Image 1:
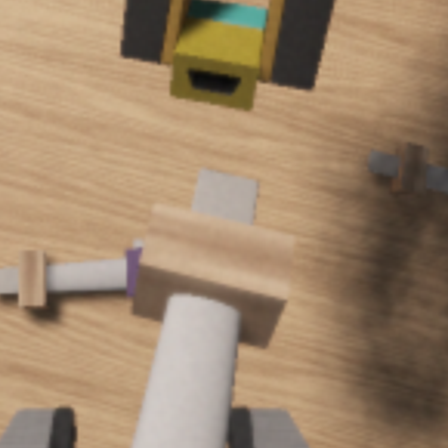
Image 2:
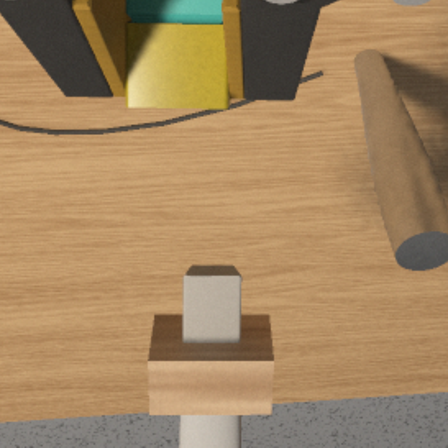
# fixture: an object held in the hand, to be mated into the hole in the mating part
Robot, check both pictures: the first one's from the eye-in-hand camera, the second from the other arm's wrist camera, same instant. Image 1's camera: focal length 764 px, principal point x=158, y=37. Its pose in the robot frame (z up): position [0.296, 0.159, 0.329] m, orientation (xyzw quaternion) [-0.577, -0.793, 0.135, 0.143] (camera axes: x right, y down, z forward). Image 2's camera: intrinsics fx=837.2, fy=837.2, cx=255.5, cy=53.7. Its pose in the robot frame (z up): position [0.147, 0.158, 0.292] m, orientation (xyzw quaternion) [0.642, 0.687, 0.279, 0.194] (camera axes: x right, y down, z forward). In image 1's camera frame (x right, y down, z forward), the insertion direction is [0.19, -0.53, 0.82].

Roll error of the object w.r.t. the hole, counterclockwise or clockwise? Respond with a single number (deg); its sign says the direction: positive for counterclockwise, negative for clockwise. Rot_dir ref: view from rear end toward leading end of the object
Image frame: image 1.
-3
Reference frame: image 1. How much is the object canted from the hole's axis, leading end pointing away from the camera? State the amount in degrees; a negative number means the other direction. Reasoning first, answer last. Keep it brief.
Leading end at x=227, y=181
30 mm back along its center line: x=196, y=353
If it were straight, that would be at x=201, y=338
The difference has a component of 17.6 px away from the camera
At about 4.59 px/mm, that's 17.6 / 4.59 = 3.8 mm
Its rear end leans asin(3.8 / 30) = 7° that way, so its leading end points toward the camera
Answer: -7
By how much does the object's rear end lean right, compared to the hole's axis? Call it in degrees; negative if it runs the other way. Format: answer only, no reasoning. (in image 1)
0
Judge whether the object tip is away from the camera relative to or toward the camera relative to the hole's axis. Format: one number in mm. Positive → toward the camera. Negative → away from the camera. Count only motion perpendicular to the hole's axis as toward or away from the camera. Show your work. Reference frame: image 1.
Image 1: leading end at x=227, y=181, hole at x=213, y=82
Image 2: leading end at x=212, y=270, hole at x=180, y=102
Let g be the gap along the axis, d the offset away from image 1's camera, and s the offset to the right in image 1
s ≈ 5.9 mm
In image 1 it looks 15.3 mm out along the axis: 0.6 g + 0.8 d - 0.03 s = 15.3
In image 2 it looks 28.5 mm out along the axis: 0.99 g - 0.17 d + 0.01 s = 28.5
Solving: g = 28.4 mm, d = -1.9 mm
Answer: +1.9
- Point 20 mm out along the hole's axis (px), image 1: x=198, y=148
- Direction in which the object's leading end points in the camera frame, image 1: [0.21, -0.63, 0.74]
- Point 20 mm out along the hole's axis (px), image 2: x=179, y=217
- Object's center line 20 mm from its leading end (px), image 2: x=211, y=373
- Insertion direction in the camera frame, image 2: [0.02, -0.99, -0.11]
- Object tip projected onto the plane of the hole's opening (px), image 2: x=214, y=105
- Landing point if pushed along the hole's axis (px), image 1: x=244, y=80
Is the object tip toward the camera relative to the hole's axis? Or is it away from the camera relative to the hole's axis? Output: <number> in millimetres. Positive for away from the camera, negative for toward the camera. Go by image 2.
-2.3
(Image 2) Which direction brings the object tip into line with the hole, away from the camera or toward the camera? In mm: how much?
2.3 mm away
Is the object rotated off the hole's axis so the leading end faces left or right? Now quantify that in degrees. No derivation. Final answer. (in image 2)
0°
